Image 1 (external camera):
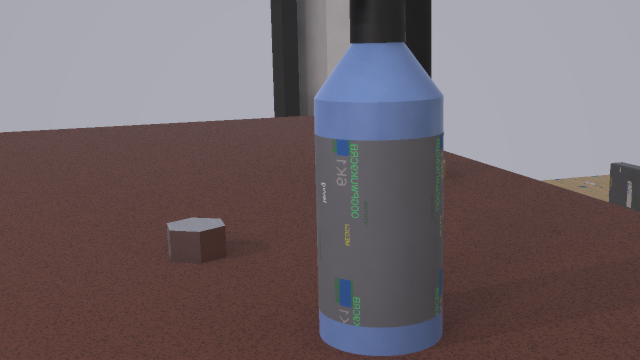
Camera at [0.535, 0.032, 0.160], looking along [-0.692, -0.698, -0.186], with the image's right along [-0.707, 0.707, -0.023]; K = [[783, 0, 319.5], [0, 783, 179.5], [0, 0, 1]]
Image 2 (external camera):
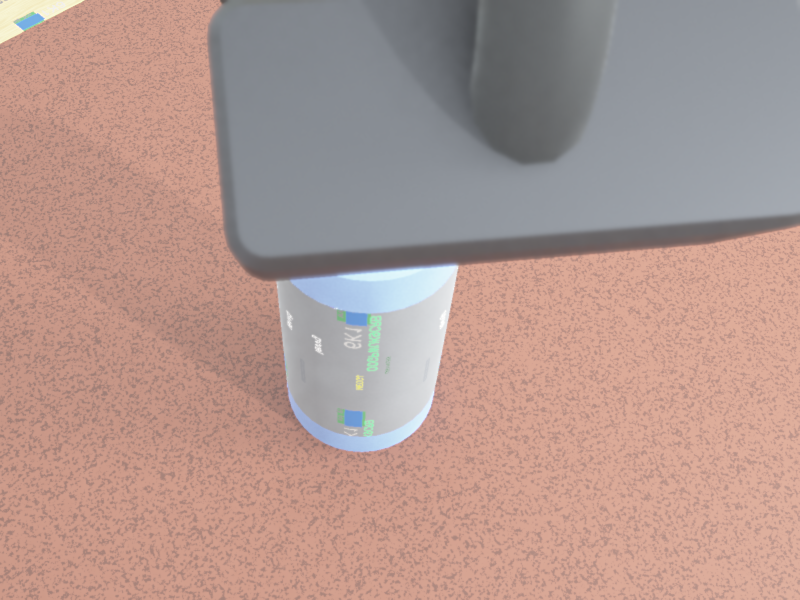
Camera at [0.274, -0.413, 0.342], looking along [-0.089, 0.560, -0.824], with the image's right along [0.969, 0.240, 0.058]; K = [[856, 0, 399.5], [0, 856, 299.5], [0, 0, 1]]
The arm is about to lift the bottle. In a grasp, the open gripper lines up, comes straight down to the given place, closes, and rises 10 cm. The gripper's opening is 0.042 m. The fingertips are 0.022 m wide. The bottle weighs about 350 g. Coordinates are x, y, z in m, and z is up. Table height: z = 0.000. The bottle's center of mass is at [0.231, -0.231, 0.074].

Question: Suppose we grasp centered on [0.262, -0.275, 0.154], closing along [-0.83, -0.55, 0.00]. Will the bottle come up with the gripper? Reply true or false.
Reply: false

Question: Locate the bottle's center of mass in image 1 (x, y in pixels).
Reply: [379, 197]
